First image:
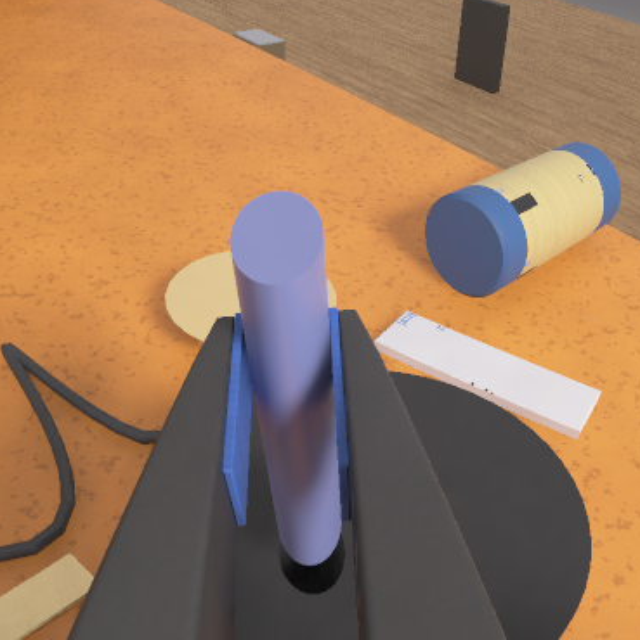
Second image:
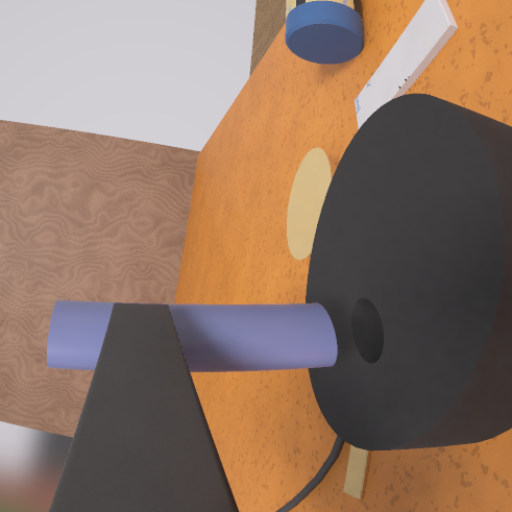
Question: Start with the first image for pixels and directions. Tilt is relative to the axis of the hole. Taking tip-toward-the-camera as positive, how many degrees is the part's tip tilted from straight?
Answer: -5 degrees
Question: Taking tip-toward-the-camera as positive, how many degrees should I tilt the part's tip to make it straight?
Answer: 5 degrees
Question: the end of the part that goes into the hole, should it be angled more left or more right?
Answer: left
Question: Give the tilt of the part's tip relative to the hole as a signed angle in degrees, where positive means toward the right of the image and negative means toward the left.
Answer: +6°
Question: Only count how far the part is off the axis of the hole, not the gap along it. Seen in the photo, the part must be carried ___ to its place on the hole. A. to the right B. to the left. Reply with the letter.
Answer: A
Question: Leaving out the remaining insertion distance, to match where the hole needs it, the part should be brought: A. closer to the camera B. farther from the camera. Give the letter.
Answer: B
